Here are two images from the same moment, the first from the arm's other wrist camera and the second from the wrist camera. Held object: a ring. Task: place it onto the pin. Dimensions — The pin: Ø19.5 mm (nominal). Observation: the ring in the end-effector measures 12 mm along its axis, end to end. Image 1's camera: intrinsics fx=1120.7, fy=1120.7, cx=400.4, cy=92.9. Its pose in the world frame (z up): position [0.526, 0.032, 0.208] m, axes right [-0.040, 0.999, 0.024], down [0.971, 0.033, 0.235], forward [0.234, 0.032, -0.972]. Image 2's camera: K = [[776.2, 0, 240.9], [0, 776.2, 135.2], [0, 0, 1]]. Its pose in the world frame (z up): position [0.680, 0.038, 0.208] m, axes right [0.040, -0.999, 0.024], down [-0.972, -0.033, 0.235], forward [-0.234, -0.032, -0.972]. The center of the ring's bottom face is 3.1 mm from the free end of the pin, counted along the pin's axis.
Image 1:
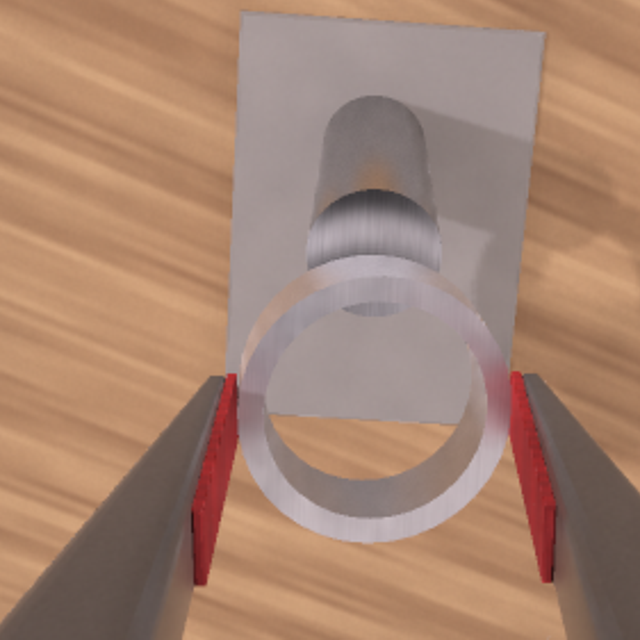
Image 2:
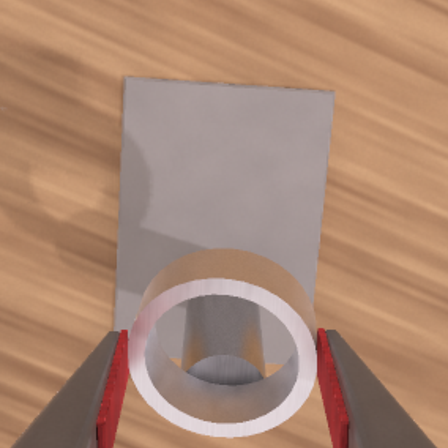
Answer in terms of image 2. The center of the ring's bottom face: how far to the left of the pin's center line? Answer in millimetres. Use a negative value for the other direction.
-0.9
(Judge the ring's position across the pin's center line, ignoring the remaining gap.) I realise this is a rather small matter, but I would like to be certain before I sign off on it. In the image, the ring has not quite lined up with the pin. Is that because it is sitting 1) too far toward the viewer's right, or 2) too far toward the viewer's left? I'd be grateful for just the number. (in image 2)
1
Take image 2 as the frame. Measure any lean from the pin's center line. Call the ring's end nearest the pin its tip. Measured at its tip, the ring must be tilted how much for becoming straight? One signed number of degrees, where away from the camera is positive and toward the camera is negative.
+7.4°
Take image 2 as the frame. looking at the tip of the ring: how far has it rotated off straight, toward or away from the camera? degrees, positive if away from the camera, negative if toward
-7.4°
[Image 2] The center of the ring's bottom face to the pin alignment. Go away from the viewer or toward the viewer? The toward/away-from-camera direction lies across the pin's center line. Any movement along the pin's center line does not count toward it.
Away
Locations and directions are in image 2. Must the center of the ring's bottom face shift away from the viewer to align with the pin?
Yes
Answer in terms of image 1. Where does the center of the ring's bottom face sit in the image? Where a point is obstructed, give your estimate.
(368, 379)
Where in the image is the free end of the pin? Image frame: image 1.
(374, 254)
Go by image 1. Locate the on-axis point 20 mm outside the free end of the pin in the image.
(374, 313)
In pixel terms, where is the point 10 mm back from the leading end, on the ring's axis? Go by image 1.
(375, 406)
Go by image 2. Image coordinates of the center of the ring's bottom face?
(226, 326)
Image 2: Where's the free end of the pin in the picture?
(222, 395)
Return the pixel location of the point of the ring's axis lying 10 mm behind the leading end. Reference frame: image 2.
(222, 356)
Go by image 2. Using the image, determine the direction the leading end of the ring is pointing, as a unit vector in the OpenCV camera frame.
[0.07, -0.36, 0.93]
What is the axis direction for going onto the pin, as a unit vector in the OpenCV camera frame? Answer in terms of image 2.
[-0.02, -0.23, 0.97]
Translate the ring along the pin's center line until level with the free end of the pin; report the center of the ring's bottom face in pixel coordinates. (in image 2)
(226, 319)
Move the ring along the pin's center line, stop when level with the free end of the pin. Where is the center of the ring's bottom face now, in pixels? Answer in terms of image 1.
(368, 369)
